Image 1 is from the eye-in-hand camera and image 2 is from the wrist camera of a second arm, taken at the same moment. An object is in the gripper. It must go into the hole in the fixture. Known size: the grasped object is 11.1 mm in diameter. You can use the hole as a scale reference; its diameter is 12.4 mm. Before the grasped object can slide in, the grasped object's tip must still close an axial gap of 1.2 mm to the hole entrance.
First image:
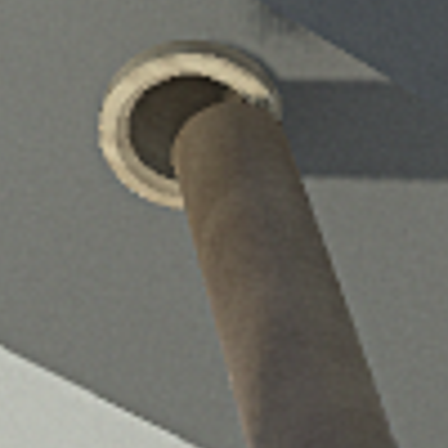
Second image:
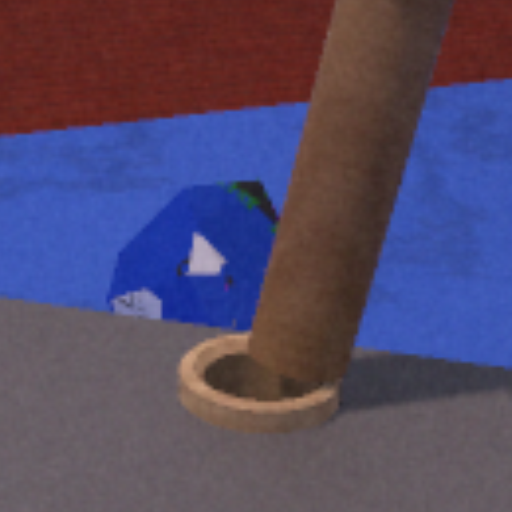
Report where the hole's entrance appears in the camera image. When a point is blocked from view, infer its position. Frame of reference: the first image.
[191, 135]
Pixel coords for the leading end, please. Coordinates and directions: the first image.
[229, 151]
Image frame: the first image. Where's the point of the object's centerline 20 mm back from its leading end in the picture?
[268, 276]
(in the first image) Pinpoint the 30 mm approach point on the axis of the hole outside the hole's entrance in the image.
[178, 330]
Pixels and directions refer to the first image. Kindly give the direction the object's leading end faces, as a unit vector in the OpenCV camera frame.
[-0.18, -0.54, 0.82]
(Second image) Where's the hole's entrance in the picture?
[261, 368]
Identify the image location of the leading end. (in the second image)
[296, 358]
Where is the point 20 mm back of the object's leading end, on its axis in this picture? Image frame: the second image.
[345, 182]
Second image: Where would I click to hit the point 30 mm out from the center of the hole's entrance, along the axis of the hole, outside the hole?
[280, 97]
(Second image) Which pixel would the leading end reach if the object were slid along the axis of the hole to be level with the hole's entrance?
[296, 368]
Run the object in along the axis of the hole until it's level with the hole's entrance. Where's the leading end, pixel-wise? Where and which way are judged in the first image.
[230, 144]
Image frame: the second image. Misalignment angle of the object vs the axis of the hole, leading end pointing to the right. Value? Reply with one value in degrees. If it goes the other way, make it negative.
-10
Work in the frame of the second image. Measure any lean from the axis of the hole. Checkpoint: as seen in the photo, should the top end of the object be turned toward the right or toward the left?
left
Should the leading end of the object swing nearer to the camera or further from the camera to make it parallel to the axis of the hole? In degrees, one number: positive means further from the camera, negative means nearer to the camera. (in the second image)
4
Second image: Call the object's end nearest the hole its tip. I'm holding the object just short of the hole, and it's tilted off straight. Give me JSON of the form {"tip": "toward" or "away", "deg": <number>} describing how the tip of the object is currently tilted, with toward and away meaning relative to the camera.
{"tip": "toward", "deg": 4}
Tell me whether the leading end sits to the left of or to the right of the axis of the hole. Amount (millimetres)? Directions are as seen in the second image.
3.8 mm right
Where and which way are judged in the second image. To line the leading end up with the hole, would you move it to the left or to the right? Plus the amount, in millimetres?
3.8 mm left
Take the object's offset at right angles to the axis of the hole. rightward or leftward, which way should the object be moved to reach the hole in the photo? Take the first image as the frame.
leftward
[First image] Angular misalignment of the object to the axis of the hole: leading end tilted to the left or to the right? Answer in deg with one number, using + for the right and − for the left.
-11
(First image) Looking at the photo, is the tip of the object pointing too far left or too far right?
It's pointing too far left.
